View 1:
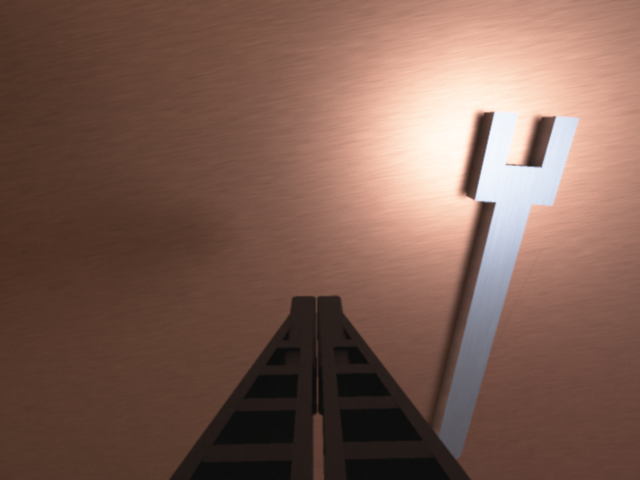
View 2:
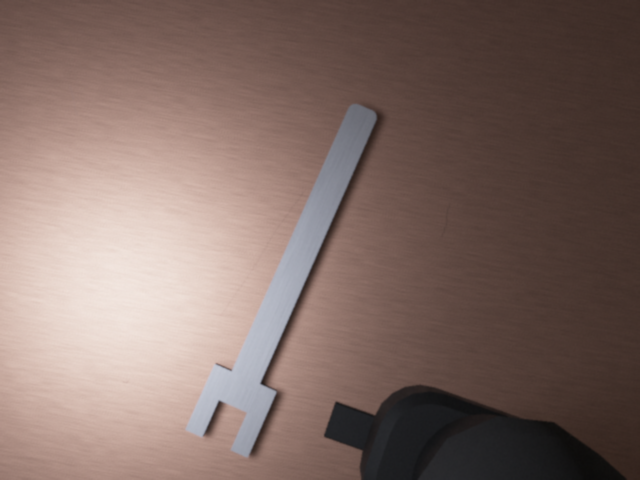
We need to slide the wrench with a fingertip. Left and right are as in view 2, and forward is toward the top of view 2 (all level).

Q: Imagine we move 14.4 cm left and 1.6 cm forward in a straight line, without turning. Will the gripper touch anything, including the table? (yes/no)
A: no
